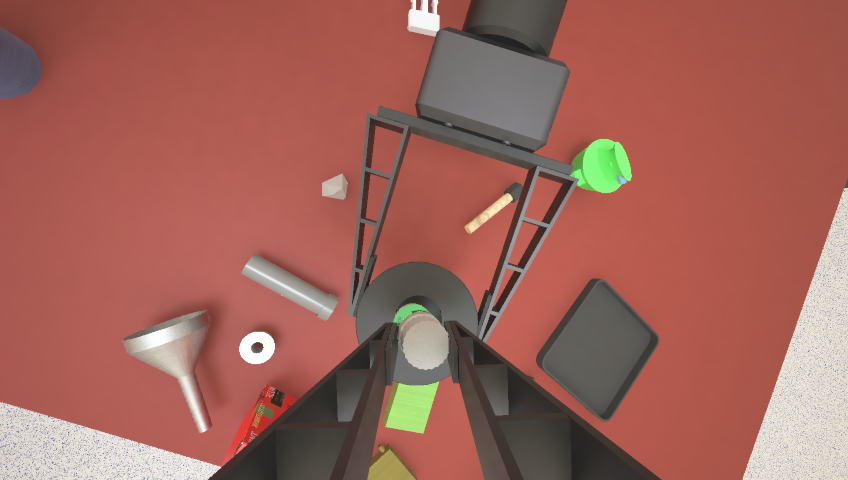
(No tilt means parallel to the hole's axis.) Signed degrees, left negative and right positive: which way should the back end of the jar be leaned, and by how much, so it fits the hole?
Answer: -8°

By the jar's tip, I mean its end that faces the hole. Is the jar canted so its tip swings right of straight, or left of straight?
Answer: Left

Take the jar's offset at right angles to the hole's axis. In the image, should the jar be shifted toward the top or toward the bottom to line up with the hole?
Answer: Toward the bottom

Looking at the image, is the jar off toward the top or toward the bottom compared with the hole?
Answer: It's off toward the top of the image.

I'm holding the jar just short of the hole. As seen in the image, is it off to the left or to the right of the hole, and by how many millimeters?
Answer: To the left, 3.6 mm
